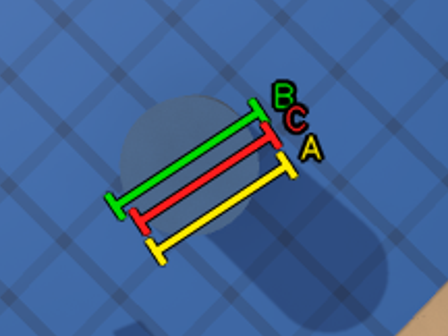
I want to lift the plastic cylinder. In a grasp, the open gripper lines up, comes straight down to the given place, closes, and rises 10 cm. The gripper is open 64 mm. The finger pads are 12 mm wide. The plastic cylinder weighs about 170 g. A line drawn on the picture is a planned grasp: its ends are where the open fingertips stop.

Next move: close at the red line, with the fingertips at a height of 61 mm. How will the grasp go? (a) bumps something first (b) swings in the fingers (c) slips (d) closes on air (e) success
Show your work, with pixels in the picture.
Open fingertips: (139, 221) and (271, 135)
Way in: clear.
The fingers overlap it by 26 mm from their tips.
Width at the pads: 51 mm
Once gripped, the pads press on it about 10° from head-on.
Weight: about 170 g
Center of mass: (193, 156), 9 mm horizontally from the middle of where it's gripped
The pads can hold that.
Answer: e
